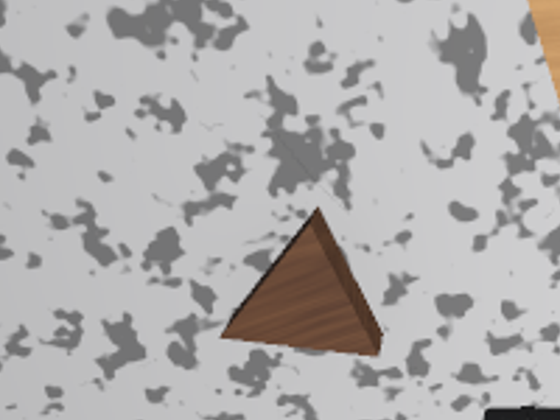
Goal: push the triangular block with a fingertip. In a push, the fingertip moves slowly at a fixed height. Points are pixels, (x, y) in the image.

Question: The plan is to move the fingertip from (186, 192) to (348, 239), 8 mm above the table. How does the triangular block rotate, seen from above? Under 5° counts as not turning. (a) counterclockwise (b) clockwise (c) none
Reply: b
